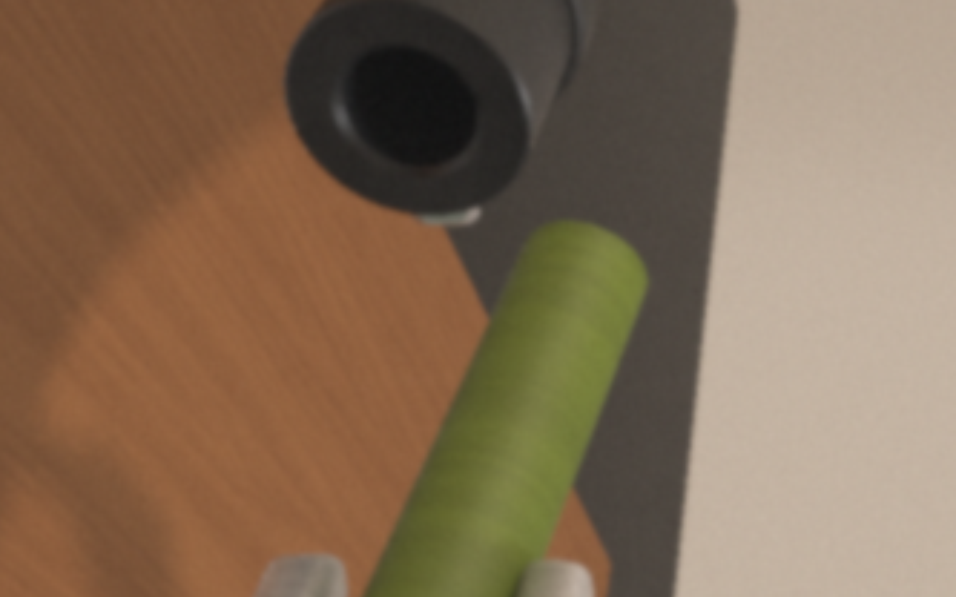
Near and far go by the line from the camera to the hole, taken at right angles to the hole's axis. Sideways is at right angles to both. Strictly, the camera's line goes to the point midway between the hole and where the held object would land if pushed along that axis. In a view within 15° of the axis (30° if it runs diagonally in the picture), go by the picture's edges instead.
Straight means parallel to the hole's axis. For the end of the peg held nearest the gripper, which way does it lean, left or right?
left
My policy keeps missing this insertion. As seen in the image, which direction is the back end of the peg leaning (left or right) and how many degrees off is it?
Left, 2 degrees
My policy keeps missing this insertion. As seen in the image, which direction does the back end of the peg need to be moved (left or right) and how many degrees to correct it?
Right, 2 degrees
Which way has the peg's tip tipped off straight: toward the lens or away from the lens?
Toward the lens, by 13°.
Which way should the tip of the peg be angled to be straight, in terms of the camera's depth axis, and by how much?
Away from the camera, 13°
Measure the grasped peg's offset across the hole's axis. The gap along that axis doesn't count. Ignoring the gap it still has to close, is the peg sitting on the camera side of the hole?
No
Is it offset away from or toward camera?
Away
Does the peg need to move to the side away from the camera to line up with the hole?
No
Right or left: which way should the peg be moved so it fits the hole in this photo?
left
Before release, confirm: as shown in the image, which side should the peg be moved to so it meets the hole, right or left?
Left
